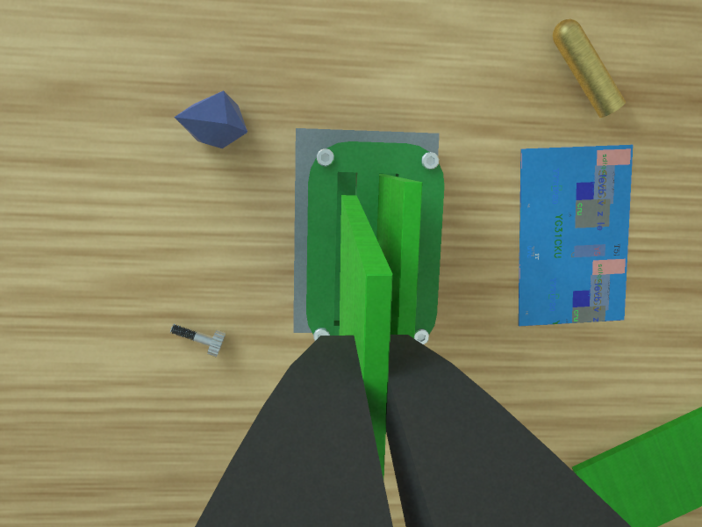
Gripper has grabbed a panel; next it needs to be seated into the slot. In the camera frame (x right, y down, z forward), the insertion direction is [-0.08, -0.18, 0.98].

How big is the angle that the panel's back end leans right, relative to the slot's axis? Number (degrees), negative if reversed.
0
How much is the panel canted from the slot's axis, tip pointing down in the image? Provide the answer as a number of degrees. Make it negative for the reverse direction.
-6
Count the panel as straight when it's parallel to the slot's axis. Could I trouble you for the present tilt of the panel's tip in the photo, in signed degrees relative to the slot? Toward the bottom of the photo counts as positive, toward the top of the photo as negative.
-6°
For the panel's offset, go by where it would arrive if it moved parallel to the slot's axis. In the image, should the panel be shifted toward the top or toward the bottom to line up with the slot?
Toward the top
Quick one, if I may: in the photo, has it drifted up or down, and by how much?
Down, 5.4 mm
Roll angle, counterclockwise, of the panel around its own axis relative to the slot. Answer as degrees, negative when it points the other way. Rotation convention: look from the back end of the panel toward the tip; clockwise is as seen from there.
1
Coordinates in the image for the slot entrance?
x=345, y=250
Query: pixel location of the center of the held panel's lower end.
x=347, y=274
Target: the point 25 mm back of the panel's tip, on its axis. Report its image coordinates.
x=353, y=302
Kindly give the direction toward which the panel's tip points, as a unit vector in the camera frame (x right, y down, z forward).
[-0.08, -0.28, 0.96]
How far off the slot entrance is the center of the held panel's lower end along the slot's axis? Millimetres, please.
Unclear when looking along the axis: about 0 to 16 mm. A side view would settle it.
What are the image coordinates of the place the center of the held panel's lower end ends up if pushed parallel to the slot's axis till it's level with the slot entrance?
x=345, y=266
